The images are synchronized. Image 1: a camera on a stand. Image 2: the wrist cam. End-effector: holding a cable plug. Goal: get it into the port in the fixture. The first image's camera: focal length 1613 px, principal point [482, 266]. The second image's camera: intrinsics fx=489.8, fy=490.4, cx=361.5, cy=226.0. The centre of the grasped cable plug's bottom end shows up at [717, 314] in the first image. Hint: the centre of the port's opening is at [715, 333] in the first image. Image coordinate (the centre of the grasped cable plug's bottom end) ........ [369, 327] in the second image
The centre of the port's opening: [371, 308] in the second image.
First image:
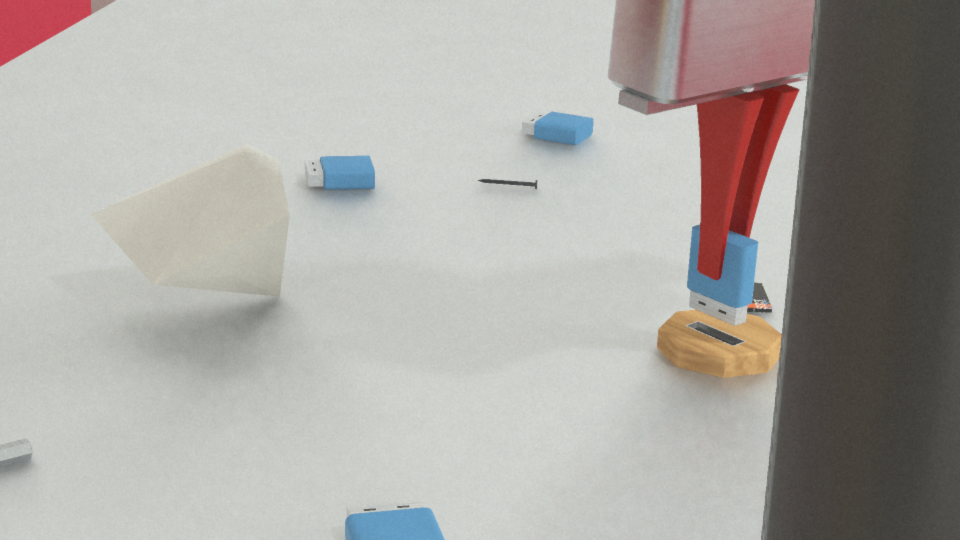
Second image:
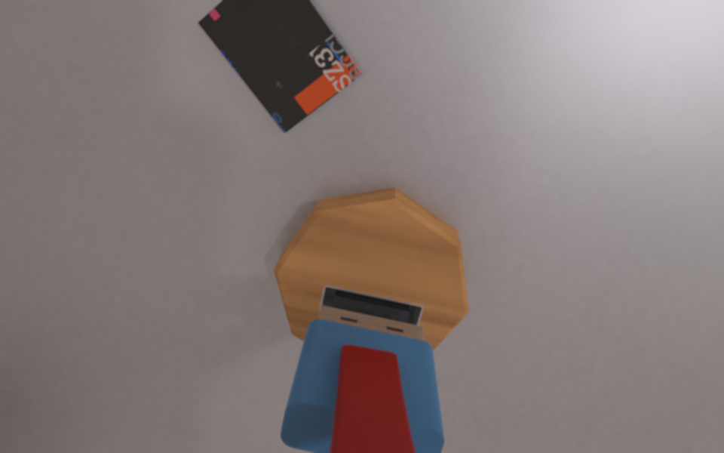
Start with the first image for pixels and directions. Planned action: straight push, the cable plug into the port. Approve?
Yes. It's lined up and straight, so guide it straight in.
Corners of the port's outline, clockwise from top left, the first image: [686, 325], [698, 321], [744, 341], [733, 345]
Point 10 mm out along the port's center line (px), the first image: [717, 311]
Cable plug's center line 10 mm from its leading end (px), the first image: [719, 292]
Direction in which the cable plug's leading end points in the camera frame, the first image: [-0.04, 0.93, 0.36]
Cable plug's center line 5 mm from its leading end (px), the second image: [368, 339]
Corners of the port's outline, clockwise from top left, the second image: [325, 286], [422, 307], [415, 330], [320, 310]
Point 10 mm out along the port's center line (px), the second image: [369, 330]
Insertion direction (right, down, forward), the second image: [0.05, -0.38, 0.92]
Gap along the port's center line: 8.8 mm
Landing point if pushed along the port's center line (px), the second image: [370, 308]
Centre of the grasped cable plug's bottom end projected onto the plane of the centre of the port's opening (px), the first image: [715, 333]
